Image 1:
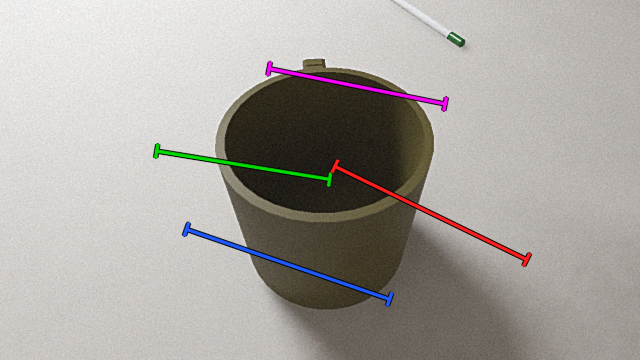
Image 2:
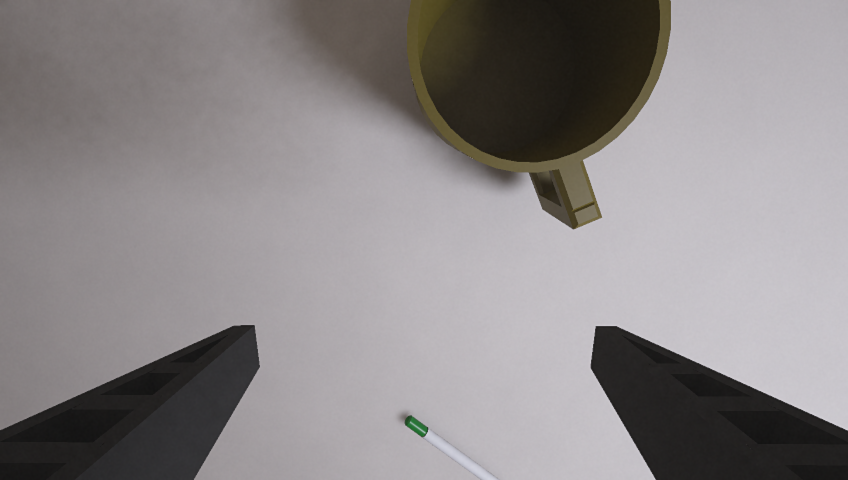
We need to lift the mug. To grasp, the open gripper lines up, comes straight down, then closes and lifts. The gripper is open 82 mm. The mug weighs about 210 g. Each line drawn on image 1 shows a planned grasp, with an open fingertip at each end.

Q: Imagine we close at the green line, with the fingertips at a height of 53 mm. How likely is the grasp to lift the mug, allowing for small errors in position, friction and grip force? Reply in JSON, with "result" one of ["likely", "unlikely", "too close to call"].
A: {"result": "likely"}
